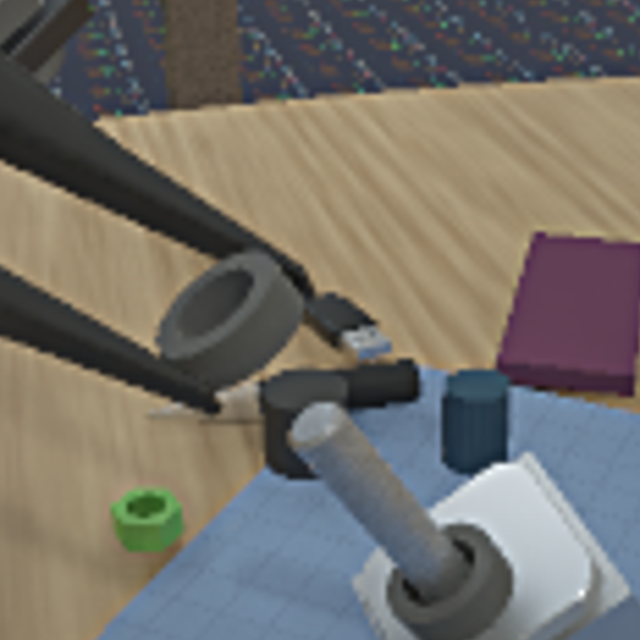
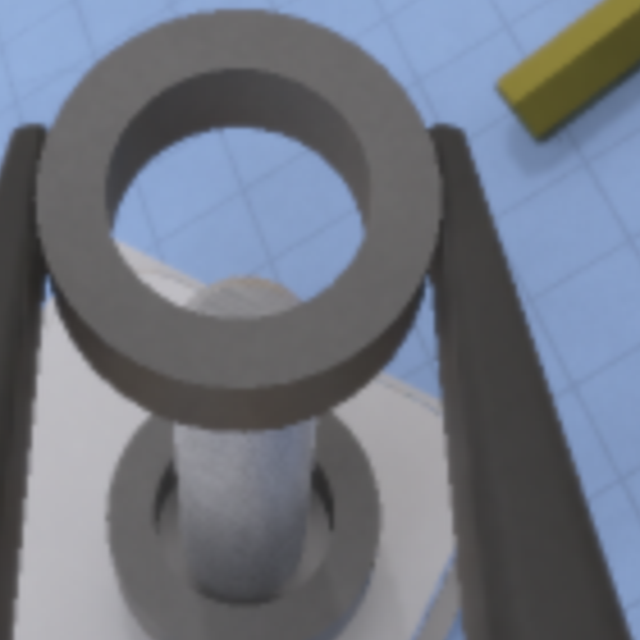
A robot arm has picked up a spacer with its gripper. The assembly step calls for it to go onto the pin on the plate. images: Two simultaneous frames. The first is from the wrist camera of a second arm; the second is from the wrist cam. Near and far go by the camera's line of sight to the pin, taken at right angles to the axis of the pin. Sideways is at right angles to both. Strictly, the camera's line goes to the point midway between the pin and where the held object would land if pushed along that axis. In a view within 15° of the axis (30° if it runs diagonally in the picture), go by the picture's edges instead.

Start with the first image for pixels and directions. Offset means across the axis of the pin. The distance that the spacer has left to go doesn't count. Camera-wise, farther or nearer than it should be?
Farther
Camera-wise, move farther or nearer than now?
Nearer
